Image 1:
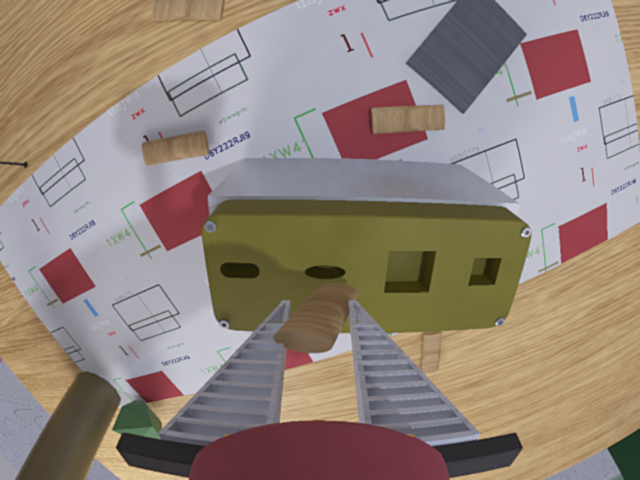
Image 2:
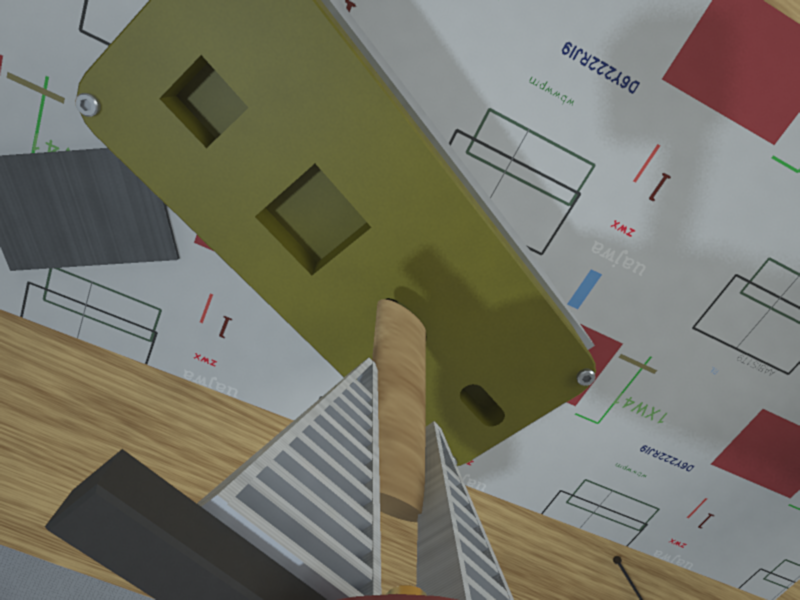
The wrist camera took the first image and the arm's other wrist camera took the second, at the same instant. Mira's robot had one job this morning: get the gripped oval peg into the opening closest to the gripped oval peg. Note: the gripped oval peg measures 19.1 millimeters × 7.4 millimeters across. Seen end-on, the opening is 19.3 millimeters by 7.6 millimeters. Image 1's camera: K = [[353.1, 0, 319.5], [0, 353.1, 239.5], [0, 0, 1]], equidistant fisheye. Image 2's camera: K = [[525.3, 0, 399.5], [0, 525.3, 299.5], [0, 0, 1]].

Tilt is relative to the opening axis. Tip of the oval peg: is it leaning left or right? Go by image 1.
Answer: Right.
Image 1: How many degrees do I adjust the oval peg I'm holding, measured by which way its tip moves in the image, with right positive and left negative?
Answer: -13°
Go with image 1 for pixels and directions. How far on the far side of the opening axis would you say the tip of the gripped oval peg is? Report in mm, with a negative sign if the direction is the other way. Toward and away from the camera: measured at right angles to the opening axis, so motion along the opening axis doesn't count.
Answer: 3.7
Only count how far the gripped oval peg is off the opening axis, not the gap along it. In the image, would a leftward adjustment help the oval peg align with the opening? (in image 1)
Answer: Yes
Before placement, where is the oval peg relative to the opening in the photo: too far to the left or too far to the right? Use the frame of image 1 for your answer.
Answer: It's too far to the right.
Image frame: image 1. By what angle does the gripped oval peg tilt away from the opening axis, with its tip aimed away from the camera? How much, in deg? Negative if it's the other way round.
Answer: 16
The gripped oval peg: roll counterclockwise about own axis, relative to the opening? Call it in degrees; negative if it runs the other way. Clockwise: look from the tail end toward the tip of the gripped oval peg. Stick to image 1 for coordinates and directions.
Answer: 1
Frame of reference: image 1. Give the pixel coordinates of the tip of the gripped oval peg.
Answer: (337, 290)
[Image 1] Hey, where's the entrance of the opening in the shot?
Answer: (325, 272)
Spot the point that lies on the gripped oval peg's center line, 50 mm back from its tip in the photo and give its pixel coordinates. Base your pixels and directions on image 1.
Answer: (305, 337)
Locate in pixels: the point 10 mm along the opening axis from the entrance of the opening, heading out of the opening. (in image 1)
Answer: (325, 283)
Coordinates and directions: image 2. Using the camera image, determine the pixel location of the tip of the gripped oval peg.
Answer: (402, 318)
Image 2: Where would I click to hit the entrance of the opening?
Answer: (404, 321)
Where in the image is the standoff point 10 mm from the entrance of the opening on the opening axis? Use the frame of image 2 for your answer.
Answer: (405, 337)
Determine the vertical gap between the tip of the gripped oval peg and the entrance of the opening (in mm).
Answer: 10.7 mm
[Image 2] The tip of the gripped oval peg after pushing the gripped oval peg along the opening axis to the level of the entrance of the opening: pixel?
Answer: (402, 302)
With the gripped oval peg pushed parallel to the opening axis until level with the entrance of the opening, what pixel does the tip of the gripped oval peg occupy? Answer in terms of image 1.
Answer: (336, 278)
